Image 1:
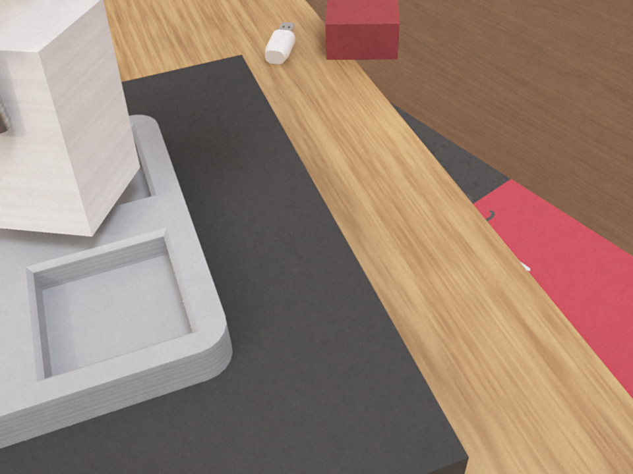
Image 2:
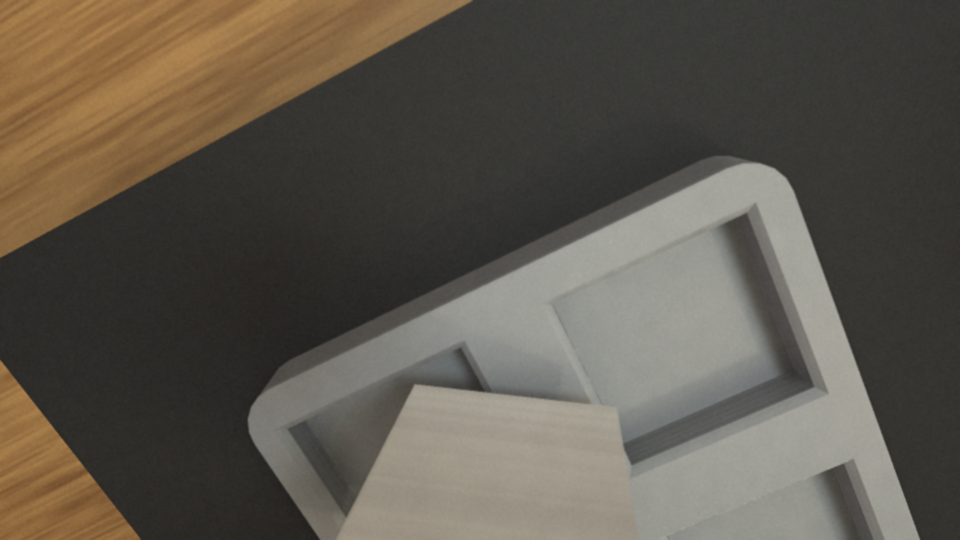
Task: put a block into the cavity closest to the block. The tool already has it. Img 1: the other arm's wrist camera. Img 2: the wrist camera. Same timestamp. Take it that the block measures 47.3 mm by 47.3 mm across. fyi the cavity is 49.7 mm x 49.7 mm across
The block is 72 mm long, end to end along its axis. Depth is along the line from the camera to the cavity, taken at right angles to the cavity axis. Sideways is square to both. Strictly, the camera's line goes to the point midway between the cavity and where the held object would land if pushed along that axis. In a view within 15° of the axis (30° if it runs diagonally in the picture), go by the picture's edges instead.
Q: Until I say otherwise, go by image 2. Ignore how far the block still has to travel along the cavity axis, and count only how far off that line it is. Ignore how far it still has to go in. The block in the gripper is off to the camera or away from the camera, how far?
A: To the camera, 2.5 mm.

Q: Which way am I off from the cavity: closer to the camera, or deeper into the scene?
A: Closer to the camera.

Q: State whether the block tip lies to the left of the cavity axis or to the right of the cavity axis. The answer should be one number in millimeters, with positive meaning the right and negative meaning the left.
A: 22.2

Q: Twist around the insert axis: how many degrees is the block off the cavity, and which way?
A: 30°, clockwise

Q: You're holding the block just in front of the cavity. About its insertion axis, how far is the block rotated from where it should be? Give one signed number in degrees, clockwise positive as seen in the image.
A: +30°

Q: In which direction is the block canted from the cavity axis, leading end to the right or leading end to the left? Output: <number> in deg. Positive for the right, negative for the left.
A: 8

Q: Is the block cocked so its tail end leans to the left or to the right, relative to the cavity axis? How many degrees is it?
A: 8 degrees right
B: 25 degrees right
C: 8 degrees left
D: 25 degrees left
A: C

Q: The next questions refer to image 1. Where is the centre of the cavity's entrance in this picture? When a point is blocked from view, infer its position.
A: (82,172)

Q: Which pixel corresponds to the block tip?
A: (61,195)

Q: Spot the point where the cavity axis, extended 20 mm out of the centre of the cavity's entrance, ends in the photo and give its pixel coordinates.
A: (68,135)

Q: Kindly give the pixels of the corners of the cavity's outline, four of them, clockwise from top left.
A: (19,153), (130,126), (150,193), (26,226)

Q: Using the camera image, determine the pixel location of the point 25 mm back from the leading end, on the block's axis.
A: (44,140)

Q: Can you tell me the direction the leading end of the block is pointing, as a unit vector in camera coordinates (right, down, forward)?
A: [0.03, 0.78, 0.62]

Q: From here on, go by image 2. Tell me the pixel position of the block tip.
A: (506,482)

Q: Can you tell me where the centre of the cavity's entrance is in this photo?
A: (418,470)

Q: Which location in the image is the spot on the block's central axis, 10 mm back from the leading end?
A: (503,508)

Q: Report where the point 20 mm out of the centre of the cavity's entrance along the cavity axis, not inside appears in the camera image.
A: (410,523)

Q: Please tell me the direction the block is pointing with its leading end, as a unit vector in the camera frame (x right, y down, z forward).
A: [0.13, -0.28, 0.95]

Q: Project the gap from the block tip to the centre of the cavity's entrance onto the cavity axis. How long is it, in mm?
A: 7.3 mm

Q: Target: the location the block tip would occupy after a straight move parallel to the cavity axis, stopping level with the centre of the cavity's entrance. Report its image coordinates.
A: (505,464)

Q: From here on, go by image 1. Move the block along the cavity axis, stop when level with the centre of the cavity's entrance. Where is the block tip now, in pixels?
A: (67,208)

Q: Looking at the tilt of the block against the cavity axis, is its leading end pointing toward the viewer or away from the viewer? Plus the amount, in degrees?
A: 7 degrees toward

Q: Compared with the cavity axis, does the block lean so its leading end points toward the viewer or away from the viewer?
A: toward
